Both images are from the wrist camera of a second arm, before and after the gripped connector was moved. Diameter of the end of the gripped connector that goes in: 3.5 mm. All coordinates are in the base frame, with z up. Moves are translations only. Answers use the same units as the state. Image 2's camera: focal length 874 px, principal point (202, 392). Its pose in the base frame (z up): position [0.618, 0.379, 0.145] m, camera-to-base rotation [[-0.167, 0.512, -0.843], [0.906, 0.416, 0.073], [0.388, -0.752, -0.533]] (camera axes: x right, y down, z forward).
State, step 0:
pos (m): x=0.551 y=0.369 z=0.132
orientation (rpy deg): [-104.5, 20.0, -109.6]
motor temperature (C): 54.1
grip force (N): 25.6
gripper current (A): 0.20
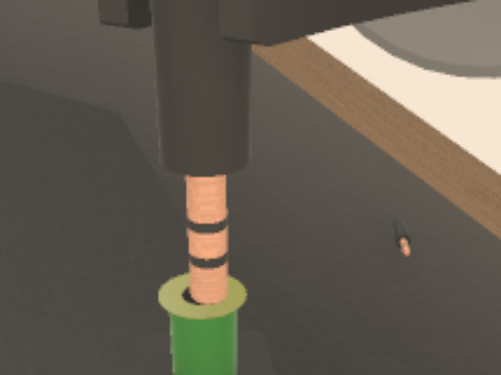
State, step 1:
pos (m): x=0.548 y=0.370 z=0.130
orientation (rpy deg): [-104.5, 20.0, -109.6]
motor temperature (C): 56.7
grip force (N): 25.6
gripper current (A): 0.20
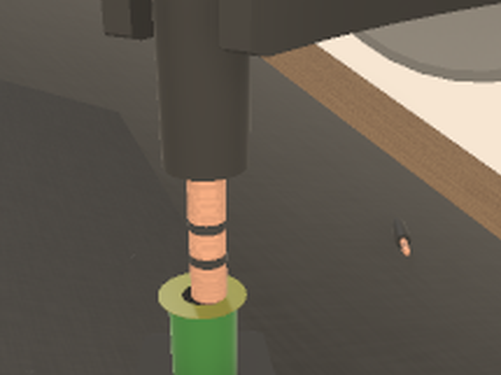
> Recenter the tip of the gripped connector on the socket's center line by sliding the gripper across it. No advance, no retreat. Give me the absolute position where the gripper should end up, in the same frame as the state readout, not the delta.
x=0.547 y=0.369 z=0.130

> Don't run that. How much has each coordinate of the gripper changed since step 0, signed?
x=-0.003 y=0.001 z=-0.002
